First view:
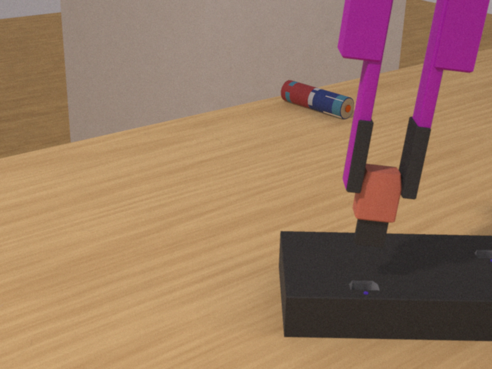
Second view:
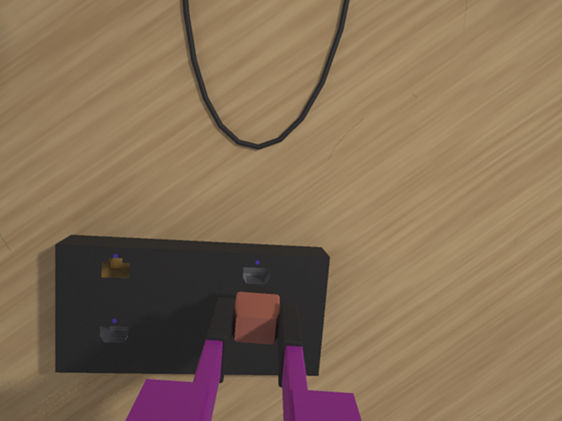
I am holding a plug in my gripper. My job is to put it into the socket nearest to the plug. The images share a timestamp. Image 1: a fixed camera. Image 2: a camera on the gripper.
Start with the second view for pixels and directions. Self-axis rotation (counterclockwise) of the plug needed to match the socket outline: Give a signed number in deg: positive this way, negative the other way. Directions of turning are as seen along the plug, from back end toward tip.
0
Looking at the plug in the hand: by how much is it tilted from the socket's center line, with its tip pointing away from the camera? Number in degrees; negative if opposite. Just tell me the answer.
-1
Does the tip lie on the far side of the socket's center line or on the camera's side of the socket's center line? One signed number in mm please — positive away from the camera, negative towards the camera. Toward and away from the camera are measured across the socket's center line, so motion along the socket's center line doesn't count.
1.8
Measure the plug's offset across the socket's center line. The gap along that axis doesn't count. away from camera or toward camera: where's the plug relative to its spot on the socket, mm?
away from camera, 1.8 mm
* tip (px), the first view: (367, 242)
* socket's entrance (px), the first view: (363, 285)
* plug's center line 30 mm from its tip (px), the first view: (380, 179)
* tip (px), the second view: (258, 294)
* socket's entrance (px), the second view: (256, 275)
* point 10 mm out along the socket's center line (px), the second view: (257, 282)
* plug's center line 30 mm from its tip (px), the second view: (255, 325)
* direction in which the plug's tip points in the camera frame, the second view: [-0.02, -0.19, 0.98]
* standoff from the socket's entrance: 20.7 mm
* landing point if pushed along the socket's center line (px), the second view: (255, 279)
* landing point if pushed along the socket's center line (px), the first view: (363, 283)
